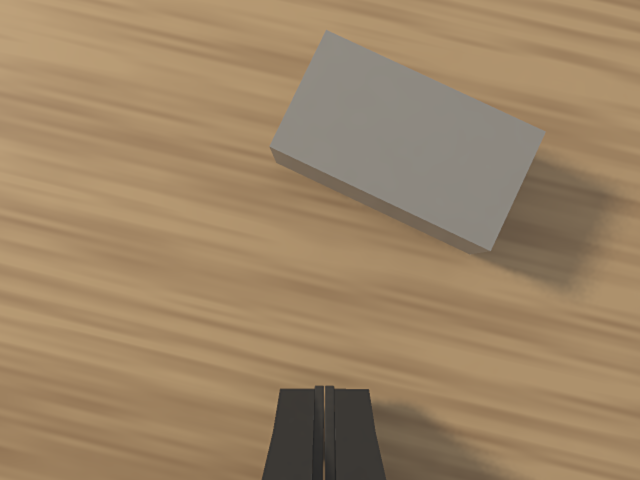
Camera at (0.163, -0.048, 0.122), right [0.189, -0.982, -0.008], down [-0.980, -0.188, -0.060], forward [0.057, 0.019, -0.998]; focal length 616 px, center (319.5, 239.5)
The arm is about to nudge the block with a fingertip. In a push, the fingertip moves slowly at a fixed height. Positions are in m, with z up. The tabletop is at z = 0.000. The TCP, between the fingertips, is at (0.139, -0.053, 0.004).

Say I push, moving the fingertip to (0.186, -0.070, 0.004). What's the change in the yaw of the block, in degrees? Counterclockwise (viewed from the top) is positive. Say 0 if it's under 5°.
34
